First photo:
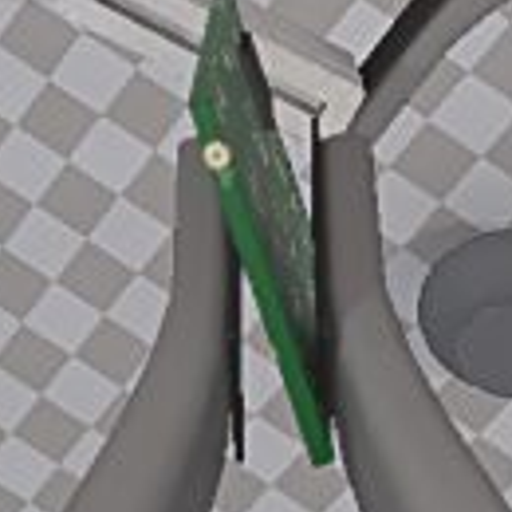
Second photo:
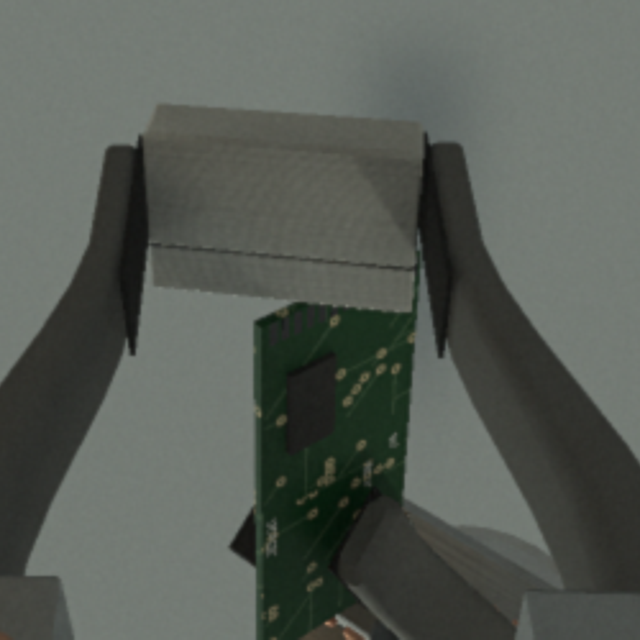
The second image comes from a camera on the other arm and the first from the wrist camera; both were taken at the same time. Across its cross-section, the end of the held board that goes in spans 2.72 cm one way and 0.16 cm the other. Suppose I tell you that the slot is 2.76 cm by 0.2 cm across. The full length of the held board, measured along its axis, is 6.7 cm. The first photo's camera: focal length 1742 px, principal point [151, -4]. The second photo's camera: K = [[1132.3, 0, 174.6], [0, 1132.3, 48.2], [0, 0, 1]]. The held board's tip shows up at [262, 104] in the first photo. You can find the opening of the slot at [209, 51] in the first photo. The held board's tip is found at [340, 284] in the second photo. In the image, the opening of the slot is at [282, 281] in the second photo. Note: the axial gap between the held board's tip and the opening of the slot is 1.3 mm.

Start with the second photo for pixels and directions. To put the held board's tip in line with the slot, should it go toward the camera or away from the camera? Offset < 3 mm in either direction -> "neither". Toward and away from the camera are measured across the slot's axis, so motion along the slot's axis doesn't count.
neither
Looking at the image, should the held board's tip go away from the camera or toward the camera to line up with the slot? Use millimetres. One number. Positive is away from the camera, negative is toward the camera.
-1.5
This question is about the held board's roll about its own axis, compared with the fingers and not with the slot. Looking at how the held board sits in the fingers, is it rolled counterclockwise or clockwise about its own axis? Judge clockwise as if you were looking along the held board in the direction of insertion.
Counterclockwise
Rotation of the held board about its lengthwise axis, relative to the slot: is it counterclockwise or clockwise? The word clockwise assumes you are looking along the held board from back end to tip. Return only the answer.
Clockwise
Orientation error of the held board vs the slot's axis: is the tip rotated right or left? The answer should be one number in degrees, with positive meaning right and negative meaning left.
0
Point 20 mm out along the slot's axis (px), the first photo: [202, 86]
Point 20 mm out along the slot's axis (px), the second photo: [281, 393]
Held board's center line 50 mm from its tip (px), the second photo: [331, 543]
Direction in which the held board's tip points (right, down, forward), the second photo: [-0.04, -0.89, -0.46]
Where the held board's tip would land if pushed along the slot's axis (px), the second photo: [340, 276]
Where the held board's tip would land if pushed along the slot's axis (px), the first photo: [262, 101]
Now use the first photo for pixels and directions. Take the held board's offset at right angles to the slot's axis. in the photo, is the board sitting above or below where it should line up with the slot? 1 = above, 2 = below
2
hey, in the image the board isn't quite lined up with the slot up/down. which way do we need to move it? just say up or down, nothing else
up
